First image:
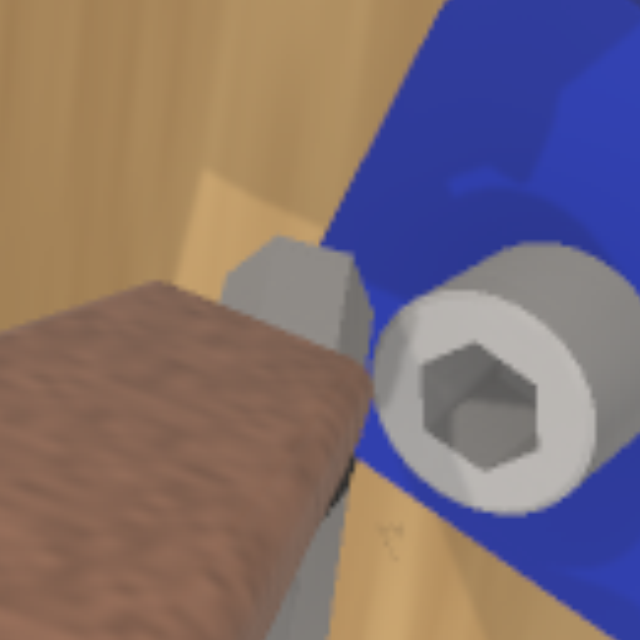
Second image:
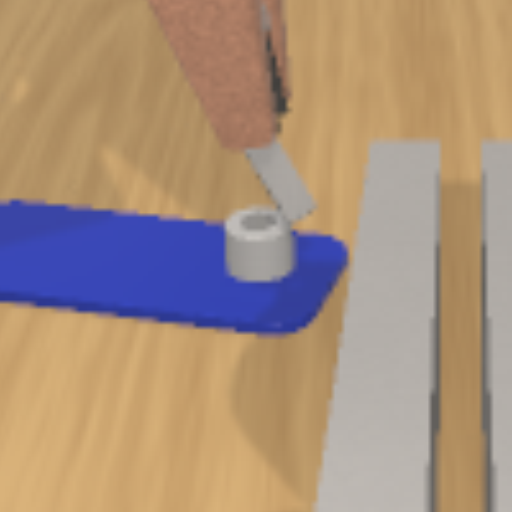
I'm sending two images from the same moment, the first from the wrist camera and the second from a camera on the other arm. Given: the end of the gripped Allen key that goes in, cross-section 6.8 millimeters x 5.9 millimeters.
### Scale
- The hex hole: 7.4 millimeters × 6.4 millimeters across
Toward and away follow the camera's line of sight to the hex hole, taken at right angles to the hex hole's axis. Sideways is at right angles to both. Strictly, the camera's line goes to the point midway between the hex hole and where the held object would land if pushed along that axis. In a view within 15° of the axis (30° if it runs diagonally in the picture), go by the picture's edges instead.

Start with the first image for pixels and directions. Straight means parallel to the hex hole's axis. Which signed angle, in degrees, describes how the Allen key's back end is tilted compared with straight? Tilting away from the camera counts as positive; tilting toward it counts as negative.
-14.3°

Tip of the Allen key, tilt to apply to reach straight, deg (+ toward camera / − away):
14.3°

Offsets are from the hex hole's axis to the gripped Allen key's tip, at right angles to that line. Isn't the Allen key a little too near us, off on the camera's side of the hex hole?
No

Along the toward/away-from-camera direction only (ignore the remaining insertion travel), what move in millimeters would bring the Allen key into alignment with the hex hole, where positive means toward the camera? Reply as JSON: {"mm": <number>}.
{"mm": 2}

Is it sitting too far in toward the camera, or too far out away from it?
Too far out away from it

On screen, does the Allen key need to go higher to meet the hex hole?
No

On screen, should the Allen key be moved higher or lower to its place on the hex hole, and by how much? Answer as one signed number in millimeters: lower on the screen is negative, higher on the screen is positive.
-9 mm

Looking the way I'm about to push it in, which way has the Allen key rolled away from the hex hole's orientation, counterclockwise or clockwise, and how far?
Counterclockwise, 9.5°.

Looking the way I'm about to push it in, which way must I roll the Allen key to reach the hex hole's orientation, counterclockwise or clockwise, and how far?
Clockwise, 9.5°.

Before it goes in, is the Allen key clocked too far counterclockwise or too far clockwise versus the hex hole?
counterclockwise

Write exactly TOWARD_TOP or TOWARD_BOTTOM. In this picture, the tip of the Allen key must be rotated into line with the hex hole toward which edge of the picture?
TOWARD_BOTTOM
